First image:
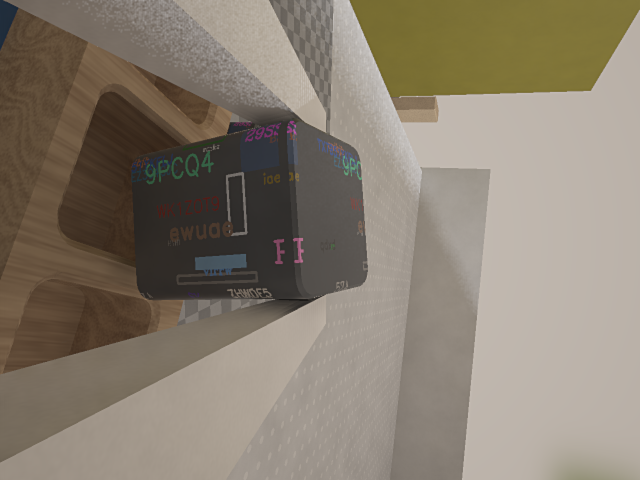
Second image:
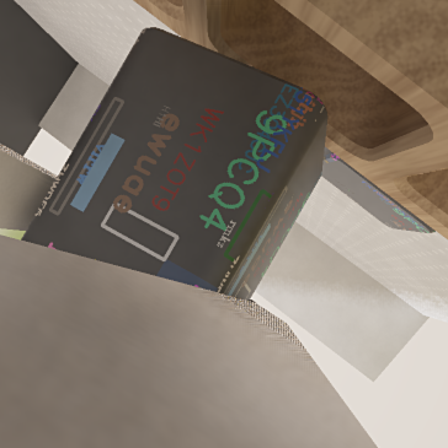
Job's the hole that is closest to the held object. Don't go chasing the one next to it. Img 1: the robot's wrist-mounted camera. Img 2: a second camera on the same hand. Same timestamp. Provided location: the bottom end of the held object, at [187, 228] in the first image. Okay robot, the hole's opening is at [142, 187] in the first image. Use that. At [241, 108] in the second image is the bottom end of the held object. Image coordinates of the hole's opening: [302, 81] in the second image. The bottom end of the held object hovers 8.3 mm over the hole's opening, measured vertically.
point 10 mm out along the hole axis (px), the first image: [169, 189]
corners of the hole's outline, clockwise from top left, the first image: [109, 81], [200, 156], [168, 272], [57, 233]
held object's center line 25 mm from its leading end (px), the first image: [250, 221]
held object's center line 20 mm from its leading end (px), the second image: [197, 185]
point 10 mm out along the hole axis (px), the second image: [270, 124]
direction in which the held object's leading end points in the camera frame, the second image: [0.50, -0.87, 0.00]
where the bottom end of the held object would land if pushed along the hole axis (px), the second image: [264, 76]
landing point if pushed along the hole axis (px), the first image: [166, 226]
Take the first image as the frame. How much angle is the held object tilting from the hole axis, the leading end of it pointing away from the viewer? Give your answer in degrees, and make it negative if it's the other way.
7
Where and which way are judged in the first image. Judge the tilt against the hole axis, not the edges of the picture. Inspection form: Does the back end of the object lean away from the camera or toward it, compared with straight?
The back end leans 7° toward the camera.
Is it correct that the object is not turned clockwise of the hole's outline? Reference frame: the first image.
Yes
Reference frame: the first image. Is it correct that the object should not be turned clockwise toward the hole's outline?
No
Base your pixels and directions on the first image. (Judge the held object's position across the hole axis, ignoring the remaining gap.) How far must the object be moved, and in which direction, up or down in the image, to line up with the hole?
11.7 mm up
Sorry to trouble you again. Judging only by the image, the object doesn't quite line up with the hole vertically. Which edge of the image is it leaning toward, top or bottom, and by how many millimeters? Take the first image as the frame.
Bottom, 11.7 mm
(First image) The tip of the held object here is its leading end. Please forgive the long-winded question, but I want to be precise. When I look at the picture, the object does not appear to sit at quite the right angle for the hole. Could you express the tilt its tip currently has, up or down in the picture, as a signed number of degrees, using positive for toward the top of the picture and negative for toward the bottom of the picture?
-9°
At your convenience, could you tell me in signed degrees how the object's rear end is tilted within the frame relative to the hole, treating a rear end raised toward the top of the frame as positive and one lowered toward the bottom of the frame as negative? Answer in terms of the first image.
+9°
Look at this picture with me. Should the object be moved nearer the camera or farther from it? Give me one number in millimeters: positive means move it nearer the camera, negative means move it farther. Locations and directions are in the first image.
+11.6 mm
